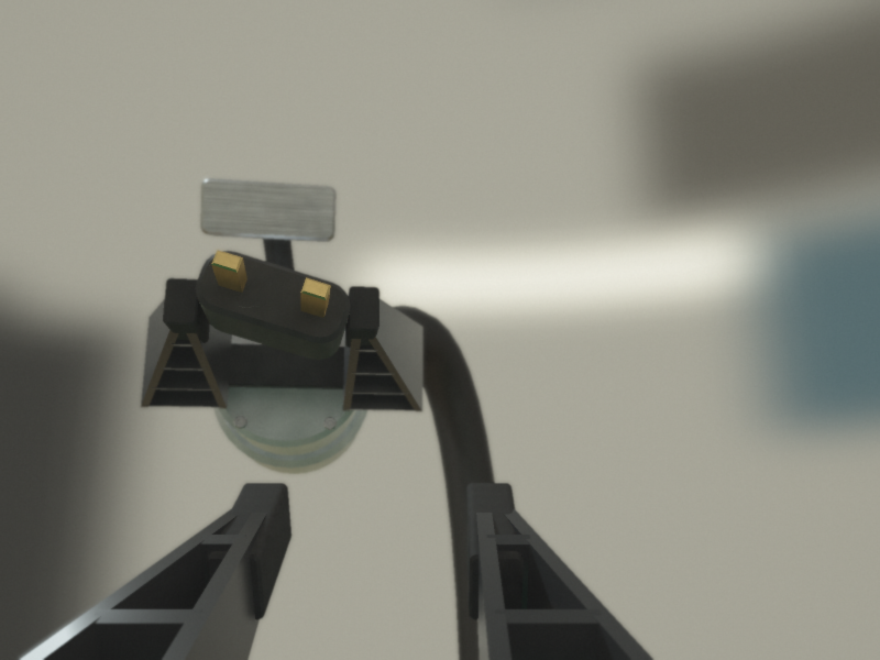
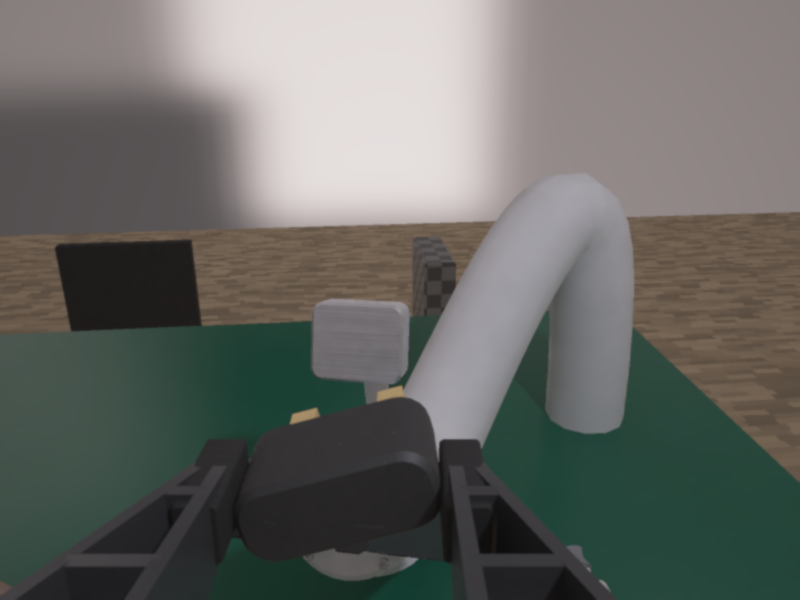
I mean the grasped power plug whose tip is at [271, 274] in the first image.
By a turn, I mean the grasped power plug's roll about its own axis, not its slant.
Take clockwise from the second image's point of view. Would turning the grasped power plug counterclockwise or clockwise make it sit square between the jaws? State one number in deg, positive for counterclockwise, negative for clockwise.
-15.4
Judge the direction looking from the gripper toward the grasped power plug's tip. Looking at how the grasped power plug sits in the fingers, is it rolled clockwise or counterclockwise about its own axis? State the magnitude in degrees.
counterclockwise, 15.4°
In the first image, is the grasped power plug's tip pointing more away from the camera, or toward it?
toward
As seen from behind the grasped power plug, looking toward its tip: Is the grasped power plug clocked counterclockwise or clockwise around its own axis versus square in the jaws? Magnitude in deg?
counterclockwise, 15.4°
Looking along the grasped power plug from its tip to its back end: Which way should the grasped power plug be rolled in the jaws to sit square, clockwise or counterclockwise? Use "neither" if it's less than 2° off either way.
counterclockwise
